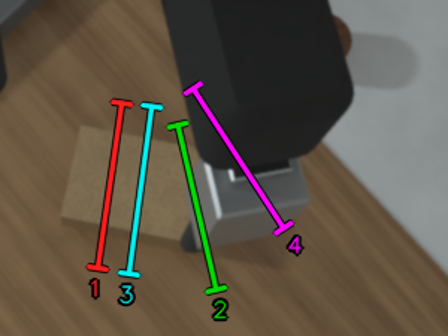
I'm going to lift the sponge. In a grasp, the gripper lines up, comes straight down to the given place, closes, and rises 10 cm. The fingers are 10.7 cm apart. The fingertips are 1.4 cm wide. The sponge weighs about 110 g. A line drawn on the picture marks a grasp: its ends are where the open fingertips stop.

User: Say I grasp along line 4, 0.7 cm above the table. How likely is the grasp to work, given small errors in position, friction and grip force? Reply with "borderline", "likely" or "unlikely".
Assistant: unlikely
